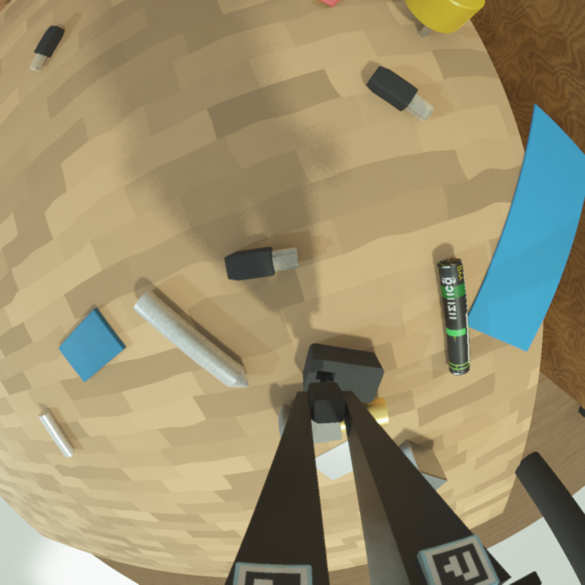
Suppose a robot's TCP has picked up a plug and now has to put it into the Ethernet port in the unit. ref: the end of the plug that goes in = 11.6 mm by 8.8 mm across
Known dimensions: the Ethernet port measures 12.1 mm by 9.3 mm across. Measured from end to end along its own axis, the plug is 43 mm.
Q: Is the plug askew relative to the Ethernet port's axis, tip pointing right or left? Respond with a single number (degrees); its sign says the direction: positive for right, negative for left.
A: -4
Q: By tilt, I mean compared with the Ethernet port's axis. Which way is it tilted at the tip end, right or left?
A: left
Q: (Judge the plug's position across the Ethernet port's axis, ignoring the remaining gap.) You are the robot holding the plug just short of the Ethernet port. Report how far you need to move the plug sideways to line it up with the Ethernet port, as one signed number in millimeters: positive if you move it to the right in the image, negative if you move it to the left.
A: +4.3 mm
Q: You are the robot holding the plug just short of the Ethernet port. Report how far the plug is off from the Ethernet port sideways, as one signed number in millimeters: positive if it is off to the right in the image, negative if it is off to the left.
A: -4.3 mm
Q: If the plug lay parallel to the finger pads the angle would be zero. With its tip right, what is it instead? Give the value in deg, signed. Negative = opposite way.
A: 0
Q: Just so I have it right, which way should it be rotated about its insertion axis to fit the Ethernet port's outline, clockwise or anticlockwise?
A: Clockwise
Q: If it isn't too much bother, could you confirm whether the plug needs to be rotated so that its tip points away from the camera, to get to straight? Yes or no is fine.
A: No
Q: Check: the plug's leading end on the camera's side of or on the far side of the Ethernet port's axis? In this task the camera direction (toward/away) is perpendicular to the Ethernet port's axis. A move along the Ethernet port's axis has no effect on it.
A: Camera's side
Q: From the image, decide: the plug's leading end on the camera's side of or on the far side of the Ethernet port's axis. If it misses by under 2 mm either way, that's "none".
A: none
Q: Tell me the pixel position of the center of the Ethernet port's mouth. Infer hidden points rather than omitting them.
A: (325,376)
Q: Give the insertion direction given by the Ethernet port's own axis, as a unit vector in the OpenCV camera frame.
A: [0.00, -0.28, 0.96]
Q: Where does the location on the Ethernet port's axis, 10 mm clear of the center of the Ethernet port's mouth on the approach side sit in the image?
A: (327,384)
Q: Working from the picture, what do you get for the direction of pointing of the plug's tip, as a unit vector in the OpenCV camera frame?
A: [0.00, 0.05, 1.00]
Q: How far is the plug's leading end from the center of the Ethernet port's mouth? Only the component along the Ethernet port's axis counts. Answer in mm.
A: 12.8 mm
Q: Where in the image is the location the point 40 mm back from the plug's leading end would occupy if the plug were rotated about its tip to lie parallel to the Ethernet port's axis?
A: (326,432)
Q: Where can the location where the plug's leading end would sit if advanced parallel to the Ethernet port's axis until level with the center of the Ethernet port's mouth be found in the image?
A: (318,375)
